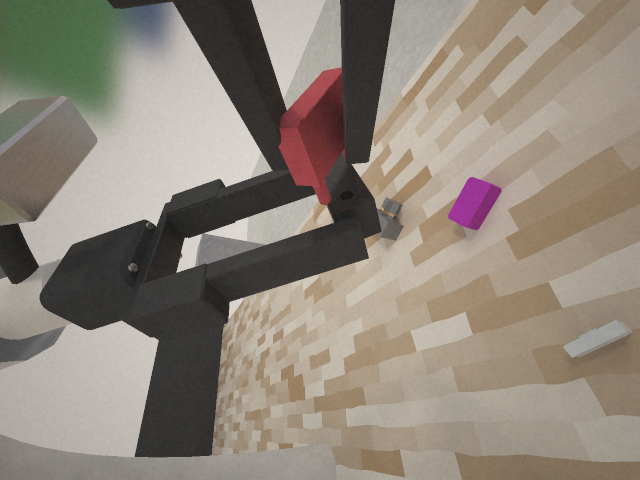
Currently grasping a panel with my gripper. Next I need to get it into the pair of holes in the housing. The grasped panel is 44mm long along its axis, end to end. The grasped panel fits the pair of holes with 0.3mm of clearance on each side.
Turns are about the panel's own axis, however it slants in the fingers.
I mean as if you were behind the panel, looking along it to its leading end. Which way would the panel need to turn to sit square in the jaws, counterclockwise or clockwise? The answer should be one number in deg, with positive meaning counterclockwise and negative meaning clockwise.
25

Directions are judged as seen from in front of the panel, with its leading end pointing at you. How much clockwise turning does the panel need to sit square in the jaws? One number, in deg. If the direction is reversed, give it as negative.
25

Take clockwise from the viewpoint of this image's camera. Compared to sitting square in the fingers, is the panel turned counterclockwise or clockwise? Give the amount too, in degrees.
25° clockwise

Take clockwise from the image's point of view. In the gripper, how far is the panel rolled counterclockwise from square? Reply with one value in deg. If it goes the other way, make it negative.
-25
